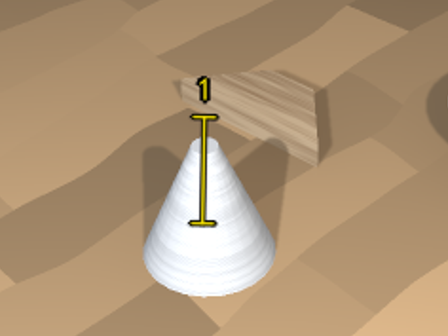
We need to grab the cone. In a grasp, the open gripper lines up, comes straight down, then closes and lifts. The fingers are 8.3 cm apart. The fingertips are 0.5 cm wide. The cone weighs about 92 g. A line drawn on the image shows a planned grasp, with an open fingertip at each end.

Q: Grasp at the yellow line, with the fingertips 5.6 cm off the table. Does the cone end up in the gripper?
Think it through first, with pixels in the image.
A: Open fingertips: [204, 117] and [202, 223]
Way in: clear.
The fingers overlap it by 1.1 cm from their tips.
Width at the pads: 2.1 cm
Once gripped, the pads press on it about 20° from head-on.
Weight: about 92 g
Center of mass: [208, 220], 0.1 cm horizontally from the middle of where it's gripped
The pads can hold that.
Answer: Yes.
